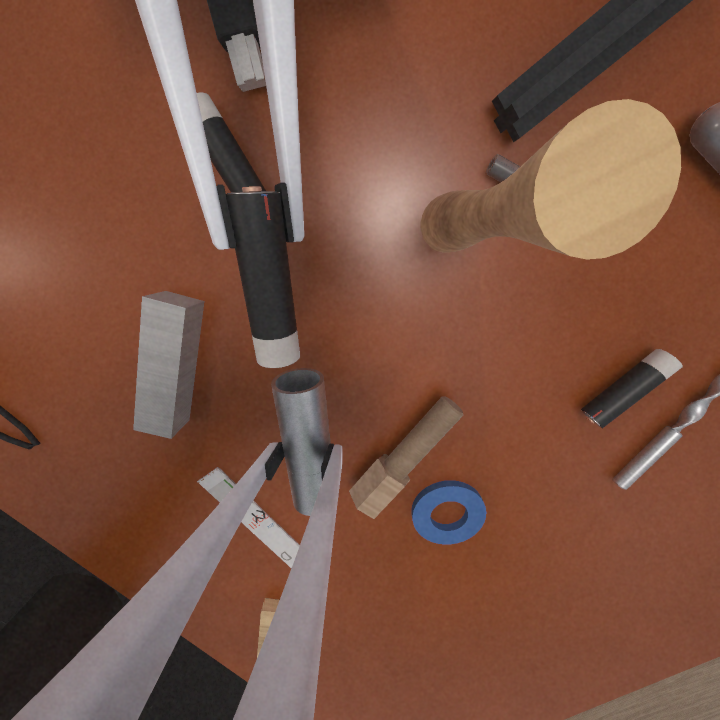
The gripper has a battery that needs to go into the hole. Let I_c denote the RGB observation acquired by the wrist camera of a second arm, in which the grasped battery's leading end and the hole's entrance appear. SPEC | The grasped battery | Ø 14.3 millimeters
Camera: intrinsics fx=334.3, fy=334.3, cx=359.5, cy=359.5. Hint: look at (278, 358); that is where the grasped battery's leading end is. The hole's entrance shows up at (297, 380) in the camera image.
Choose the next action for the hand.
Tilt the battery's rear end 2 degrees away from the viewer, pivoting on its leading end. Shift the battery 5.1 mm to the right and 1.5 mm toward the viewer. Then guide it straight in.
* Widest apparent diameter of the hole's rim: 45 px
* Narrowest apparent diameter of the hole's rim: 21 px
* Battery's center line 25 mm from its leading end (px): (267, 285)
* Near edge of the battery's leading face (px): (280, 368)
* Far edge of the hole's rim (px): (295, 370)
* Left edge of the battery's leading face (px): (257, 361)
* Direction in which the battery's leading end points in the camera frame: [0.03, 0.88, 0.47]
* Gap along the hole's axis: 8.6 mm
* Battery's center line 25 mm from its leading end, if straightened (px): (266, 284)
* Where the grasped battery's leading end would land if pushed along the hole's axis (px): (282, 380)
